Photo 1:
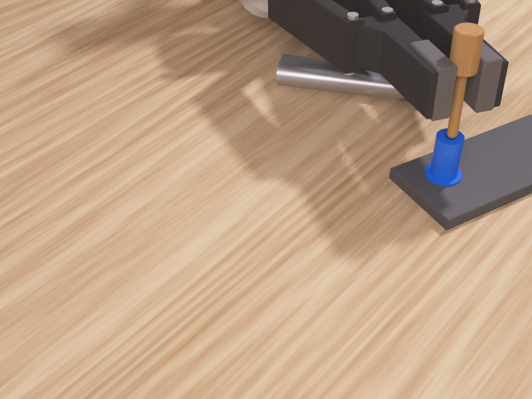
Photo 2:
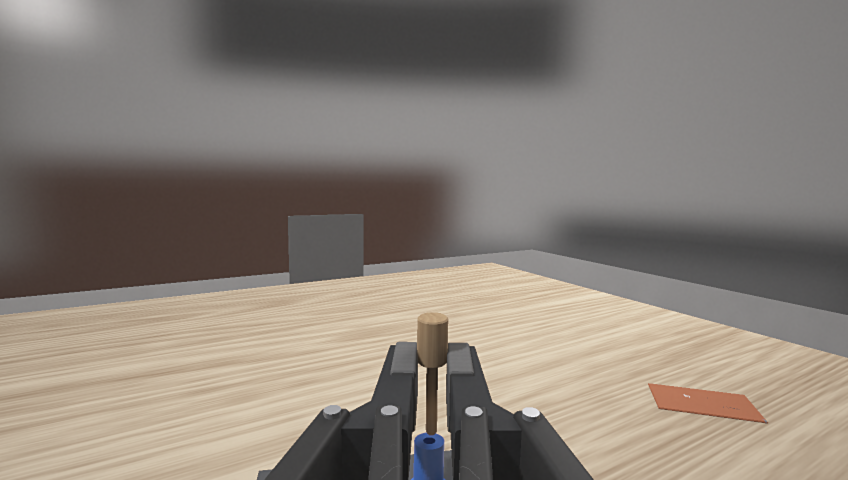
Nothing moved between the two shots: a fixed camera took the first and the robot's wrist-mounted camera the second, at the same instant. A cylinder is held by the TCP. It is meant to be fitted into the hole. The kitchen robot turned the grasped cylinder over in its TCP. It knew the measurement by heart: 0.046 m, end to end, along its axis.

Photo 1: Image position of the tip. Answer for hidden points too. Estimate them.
(451, 137)
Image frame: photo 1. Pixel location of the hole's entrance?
(450, 136)
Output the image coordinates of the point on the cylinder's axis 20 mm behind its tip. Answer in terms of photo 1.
(459, 92)
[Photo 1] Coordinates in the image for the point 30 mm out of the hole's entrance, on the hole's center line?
(463, 71)
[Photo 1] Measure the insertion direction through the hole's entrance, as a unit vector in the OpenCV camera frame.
[-0.01, 0.76, 0.65]
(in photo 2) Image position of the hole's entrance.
(429, 440)
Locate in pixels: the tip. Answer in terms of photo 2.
(431, 434)
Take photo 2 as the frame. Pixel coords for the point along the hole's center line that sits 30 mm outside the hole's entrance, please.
(431, 362)
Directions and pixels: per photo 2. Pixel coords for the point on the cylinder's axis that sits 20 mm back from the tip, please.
(431, 385)
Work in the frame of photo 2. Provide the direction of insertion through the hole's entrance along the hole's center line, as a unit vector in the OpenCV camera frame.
[-0.02, 0.99, 0.15]
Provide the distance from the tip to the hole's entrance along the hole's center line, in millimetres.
1
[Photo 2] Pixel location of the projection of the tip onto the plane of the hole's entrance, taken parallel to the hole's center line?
(431, 437)
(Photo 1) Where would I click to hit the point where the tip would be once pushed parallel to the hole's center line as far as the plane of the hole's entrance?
(451, 139)
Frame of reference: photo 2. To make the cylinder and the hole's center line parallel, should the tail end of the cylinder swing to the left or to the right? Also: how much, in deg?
1° right
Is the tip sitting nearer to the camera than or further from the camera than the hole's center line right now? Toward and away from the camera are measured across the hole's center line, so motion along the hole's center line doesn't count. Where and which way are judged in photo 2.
Further
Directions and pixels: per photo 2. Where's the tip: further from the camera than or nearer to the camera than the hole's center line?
Further
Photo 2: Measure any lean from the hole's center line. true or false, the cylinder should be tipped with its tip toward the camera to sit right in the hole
true
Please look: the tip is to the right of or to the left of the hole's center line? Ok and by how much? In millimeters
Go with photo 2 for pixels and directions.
1 mm right
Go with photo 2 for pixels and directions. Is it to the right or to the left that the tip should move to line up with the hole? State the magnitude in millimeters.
1 mm left
